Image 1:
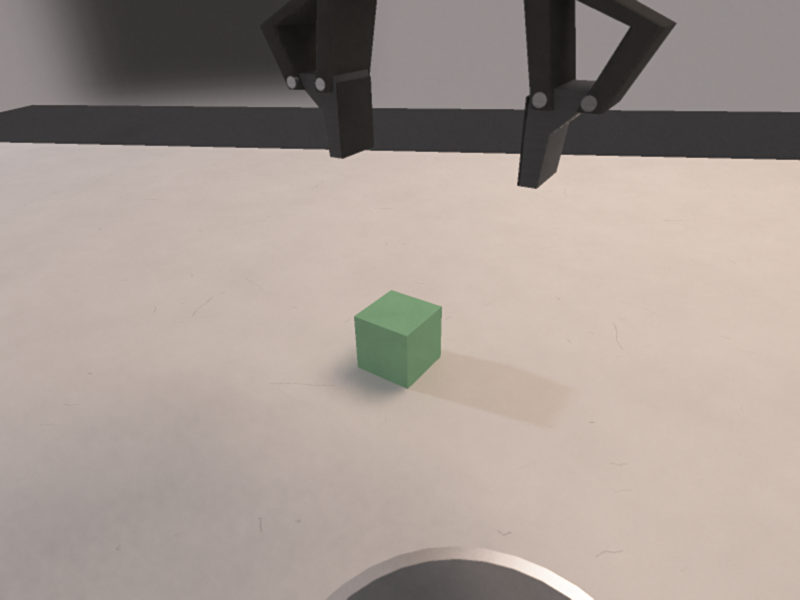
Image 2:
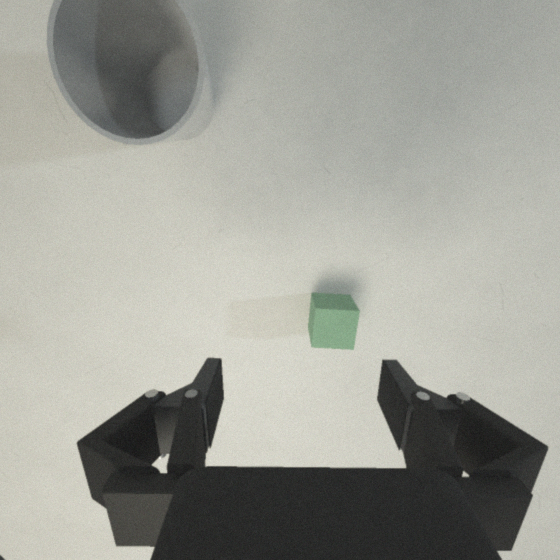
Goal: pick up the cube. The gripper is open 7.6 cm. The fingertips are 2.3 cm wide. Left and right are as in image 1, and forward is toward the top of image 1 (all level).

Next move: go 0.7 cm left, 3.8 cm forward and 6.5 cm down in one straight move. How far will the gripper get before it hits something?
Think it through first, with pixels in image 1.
Path of the gripper's tip: (436, 163) to (416, 267)
Height above the table: 12.6 cm to 6.1 cm
Nothing is in the way.
Answer: All the way
